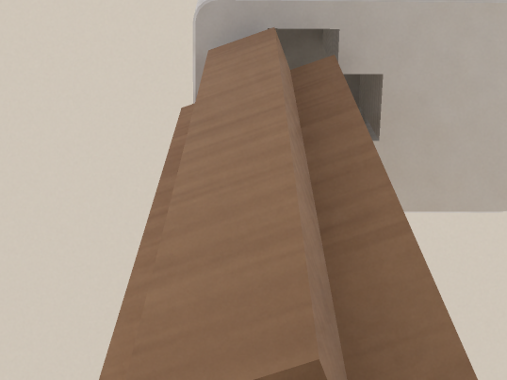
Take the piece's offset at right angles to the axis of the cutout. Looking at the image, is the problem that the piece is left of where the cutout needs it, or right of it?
It's left of it.

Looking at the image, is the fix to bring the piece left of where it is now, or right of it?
The fix is to bring it right.

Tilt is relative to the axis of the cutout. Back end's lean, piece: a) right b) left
b

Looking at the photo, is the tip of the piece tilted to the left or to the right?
To the right.

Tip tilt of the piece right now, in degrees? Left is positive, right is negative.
-1.8°

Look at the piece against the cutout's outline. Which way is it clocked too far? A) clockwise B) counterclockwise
B

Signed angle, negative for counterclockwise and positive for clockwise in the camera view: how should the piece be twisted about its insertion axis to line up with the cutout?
20.8°
